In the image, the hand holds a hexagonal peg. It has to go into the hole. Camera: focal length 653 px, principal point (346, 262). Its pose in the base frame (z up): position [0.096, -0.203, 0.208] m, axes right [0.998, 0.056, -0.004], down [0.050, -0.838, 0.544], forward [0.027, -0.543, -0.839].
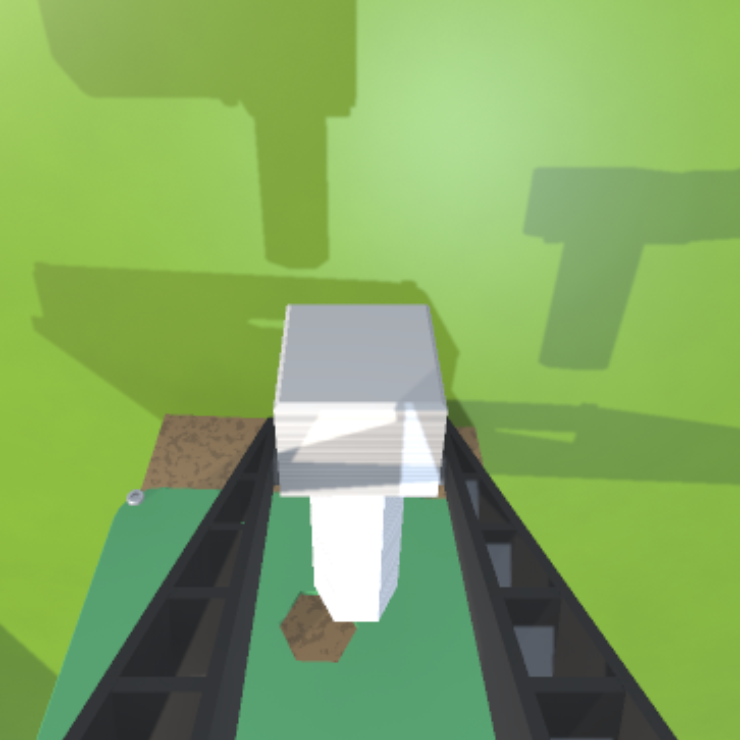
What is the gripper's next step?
Tilt the hexagonal peg's tail end 3° right, pivoting on its leading end. Move the hexagonal peg 10 mm left and 3 mm farther from the camera. Then guide it straight in.
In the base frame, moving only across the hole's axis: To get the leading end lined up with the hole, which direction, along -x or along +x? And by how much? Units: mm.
-x, 9 mm
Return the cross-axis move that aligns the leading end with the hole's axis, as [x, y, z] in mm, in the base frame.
[-9.4, 0.0, -3.7]
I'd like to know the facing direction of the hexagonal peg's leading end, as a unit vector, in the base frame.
[0.06, -1.00, -0.01]
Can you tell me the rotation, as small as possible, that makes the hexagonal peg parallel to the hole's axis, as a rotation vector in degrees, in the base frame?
[0, 0, -3]
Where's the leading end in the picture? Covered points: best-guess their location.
(355, 587)
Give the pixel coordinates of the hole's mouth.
(318, 624)
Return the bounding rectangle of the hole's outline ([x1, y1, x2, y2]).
[280, 591, 355, 662]
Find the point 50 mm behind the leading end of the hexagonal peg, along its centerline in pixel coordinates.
(357, 465)
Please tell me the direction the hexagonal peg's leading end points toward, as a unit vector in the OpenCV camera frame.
[0.00, 0.84, 0.55]
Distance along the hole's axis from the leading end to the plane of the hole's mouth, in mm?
26 mm
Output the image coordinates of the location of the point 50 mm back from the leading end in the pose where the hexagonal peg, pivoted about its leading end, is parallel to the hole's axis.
(369, 464)
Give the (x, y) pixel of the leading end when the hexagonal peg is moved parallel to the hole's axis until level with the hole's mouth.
(350, 638)
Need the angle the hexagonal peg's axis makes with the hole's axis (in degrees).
3°
